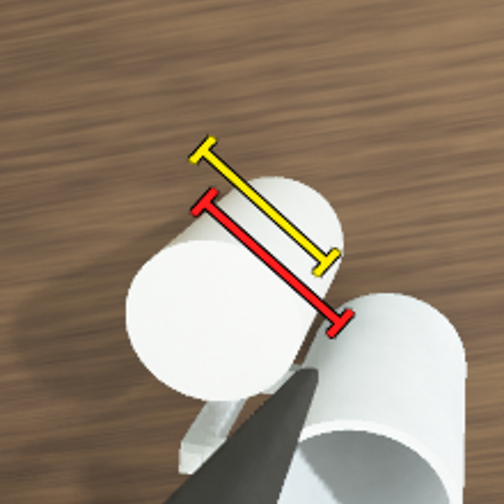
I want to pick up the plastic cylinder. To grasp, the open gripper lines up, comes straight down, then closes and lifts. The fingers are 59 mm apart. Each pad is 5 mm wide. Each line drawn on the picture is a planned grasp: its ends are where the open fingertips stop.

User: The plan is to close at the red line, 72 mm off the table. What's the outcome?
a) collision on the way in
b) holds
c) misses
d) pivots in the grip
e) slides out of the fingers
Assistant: e
